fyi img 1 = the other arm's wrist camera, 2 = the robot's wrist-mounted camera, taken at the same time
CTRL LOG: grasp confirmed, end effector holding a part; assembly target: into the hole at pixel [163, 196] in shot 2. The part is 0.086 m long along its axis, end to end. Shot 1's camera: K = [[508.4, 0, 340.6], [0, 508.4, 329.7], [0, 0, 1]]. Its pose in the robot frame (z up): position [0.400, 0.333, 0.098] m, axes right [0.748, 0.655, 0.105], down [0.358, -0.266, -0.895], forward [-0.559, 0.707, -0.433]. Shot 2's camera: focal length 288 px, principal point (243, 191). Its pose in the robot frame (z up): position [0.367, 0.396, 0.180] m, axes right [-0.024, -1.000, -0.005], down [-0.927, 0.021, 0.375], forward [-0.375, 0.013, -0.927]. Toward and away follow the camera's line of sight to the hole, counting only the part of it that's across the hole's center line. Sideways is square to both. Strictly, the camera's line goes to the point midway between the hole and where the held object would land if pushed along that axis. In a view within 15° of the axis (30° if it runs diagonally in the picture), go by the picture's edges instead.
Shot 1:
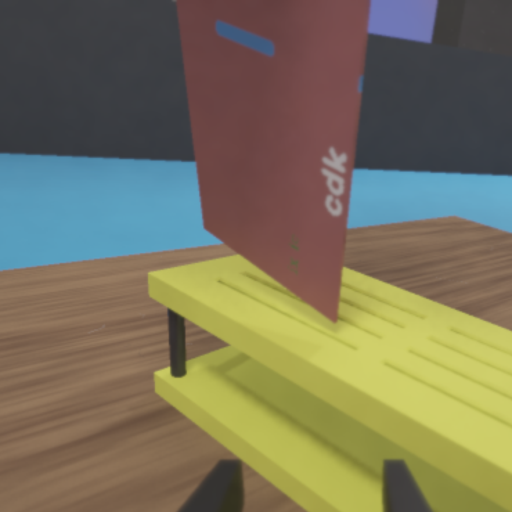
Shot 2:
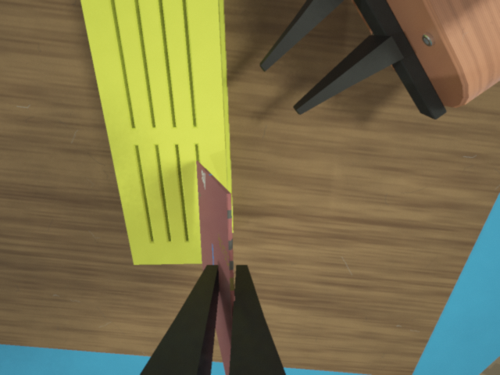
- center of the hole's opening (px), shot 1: (328, 293)
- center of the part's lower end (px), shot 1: (264, 271)
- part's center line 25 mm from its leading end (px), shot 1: (262, 186)
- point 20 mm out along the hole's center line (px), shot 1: (335, 227)
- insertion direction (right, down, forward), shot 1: [-0.10, 0.90, 0.43]
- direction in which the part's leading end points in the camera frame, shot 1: [-0.08, 0.72, 0.68]
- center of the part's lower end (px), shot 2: (199, 214)
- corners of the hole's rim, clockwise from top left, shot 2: (154, 146), (157, 146), (170, 240), (167, 240)
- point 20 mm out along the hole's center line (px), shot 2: (151, 213)
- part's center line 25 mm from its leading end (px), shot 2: (204, 229)
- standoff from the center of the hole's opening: 8.8 mm
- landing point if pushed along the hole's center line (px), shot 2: (202, 206)
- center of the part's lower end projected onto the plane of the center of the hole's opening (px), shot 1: (263, 302)
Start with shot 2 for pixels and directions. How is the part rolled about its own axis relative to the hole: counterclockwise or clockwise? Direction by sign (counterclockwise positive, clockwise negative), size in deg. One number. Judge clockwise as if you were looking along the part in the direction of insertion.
-1
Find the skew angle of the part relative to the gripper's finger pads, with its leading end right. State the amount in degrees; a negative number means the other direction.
-14
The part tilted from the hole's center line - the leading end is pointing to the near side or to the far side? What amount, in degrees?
16° to the far side
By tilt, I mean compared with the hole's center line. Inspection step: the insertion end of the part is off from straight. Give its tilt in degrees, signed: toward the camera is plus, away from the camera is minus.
-16°
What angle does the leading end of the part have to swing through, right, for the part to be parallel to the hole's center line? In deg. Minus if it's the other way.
+7
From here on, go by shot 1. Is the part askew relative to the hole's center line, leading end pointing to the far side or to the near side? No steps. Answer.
far side
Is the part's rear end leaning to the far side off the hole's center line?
no
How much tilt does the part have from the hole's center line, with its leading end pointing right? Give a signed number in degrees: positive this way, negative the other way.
+2
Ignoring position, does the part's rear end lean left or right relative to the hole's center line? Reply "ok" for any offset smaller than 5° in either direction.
ok
